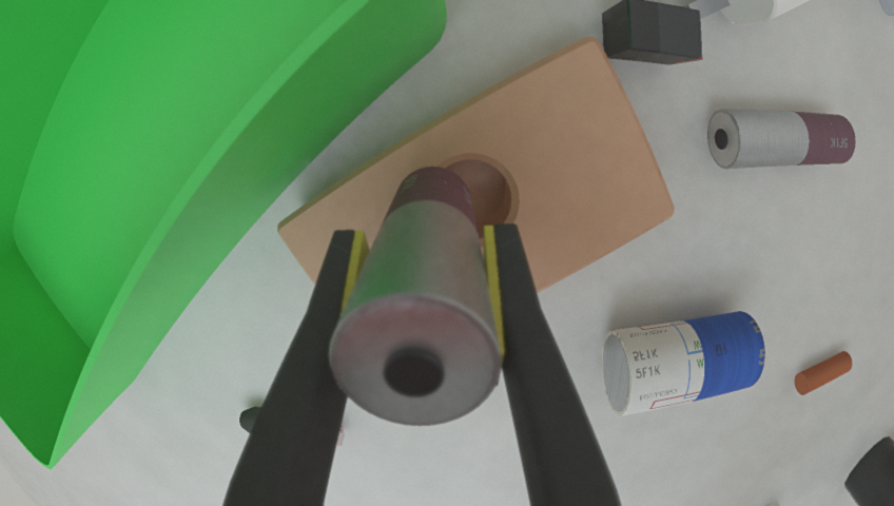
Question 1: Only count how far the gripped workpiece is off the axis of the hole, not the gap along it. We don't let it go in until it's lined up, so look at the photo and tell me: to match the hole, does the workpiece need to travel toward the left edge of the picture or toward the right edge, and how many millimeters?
Toward the right edge, 10.4 mm

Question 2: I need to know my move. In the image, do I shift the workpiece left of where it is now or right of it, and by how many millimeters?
Right of it, 10.4 mm

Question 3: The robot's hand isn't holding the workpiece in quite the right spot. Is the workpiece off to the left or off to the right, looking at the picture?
It's off to the left.

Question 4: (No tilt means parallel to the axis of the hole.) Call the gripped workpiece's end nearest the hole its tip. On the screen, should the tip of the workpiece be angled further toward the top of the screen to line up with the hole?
No

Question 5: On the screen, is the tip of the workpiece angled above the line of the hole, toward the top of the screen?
Yes
